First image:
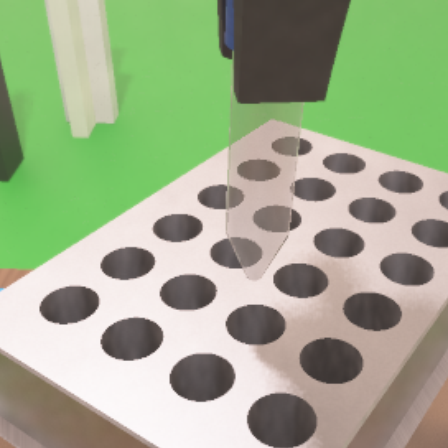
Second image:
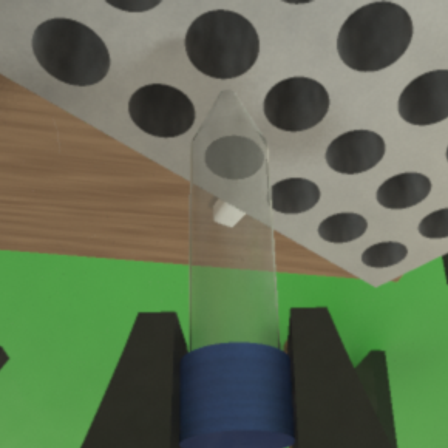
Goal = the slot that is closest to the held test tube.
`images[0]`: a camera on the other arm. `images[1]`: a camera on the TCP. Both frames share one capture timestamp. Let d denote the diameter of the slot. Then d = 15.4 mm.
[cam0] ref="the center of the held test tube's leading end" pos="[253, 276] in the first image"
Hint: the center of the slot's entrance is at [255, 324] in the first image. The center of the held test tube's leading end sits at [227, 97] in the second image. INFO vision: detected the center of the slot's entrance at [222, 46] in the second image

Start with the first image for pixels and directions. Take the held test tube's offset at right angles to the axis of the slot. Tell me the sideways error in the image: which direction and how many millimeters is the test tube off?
Left, 0.7 mm
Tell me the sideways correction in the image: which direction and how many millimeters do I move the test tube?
Right, 0.7 mm
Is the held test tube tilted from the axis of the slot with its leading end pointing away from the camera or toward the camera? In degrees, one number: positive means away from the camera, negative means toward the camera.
-1
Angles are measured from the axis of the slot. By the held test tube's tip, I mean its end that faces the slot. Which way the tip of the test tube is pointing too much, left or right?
It points too much to the left.
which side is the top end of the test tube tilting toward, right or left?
right
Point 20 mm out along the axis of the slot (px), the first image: [257, 261]
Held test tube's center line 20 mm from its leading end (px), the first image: [259, 204]
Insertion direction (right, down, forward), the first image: [-0.02, 0.77, 0.64]
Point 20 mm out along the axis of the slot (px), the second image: [222, 119]
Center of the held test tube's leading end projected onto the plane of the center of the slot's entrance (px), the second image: [227, 43]
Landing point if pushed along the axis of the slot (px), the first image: [252, 321]
